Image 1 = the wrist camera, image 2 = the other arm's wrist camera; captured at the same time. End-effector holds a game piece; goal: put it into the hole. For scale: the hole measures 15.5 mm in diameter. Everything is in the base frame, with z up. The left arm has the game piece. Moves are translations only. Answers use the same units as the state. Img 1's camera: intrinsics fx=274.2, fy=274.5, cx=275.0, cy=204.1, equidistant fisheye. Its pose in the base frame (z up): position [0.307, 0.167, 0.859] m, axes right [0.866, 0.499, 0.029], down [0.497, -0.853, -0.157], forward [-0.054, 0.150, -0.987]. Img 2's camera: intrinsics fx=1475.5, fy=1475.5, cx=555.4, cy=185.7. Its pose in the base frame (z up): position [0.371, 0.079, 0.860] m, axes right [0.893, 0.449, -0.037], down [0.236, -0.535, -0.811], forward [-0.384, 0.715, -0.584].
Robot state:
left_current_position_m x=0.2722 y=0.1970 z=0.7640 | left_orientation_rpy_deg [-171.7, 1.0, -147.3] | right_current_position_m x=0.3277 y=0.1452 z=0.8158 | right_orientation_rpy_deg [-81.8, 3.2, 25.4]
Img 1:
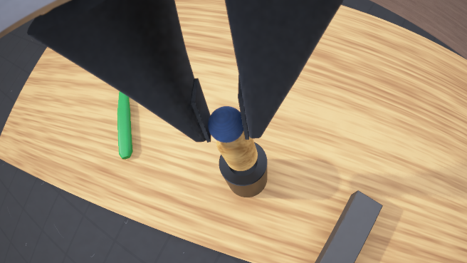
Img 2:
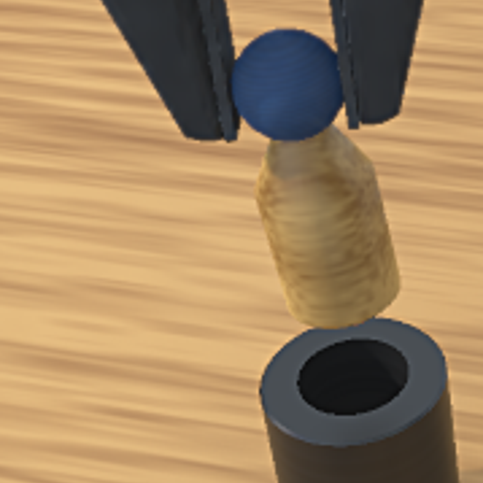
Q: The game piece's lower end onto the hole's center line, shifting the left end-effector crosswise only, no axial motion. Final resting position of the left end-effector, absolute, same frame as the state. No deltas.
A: x=0.2700 y=0.1988 z=0.7640

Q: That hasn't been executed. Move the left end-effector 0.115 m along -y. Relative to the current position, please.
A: x=0.0000 y=-0.1150 z=0.0000
